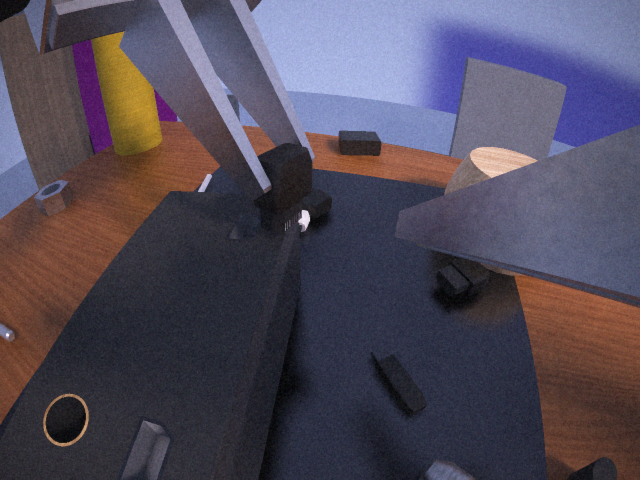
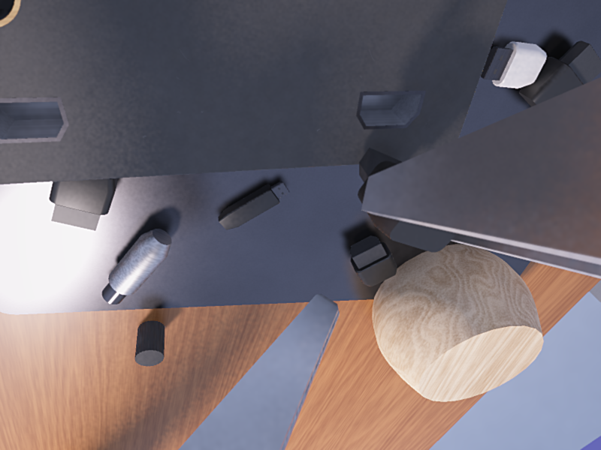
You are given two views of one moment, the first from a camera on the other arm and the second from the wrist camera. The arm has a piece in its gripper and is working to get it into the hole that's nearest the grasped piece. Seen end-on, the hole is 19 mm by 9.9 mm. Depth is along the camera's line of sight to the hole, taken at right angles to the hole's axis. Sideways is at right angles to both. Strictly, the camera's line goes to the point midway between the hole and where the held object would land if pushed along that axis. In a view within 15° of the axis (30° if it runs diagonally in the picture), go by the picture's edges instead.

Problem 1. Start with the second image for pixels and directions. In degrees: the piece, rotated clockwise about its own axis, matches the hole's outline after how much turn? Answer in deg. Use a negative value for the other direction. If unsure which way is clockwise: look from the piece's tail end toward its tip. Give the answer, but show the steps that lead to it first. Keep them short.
Across its tip, its midline runs from (374, 180) to (391, 156)
Matched to the hole, that would run from (379, 181) to (385, 155)
So it's rolled about 25° clockwise
Answer: -25
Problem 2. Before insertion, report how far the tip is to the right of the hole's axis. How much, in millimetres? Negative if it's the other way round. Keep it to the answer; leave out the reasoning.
-12.8
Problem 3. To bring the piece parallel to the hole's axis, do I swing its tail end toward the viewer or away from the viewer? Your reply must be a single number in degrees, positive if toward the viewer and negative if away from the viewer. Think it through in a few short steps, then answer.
If it were straight, the piece would be seen about 40° from end-on
It's seen about 41° from end-on
Its tail end leans 41 - 40 = 1° away from the viewer, so its tip points toward the viewer
Answer: +1
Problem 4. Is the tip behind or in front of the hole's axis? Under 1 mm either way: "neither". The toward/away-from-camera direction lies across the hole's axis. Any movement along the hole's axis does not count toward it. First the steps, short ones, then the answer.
The second image: tip at (382, 168), hole at (389, 110)
The first image: tip at (284, 221), hole at (245, 226)
Let g be the gap along the axis, d the offset away from the second image's camera, and s the offset to the right in the second image
s ≈ -12.8 mm
In the second image it looks 12.2 mm out along the axis: 0.57 g + 0.82 d + 0.07 s = 12.2
In the first image it looks -0.1 mm out along the axis: 0.82 g + 0.22 d + 0.53 s = -0.1
Solving: g = 4.8 mm, d = 12.7 mm
Answer: Behind
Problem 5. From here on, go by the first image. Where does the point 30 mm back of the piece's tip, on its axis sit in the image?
(282, 156)
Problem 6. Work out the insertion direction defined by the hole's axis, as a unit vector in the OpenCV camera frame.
[-0.02, 0.78, 0.62]
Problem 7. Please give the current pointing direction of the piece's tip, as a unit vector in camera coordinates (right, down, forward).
[-0.04, 0.79, 0.61]
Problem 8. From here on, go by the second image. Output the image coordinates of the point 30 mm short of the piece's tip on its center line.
(424, 227)
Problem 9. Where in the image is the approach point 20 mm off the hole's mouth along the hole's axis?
(418, 140)
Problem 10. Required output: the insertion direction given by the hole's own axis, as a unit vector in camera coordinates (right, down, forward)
[-0.21, -0.63, 0.75]
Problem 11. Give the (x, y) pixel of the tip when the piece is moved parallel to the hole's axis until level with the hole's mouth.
(377, 161)
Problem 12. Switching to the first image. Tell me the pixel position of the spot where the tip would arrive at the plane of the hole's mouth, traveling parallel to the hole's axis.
(284, 230)
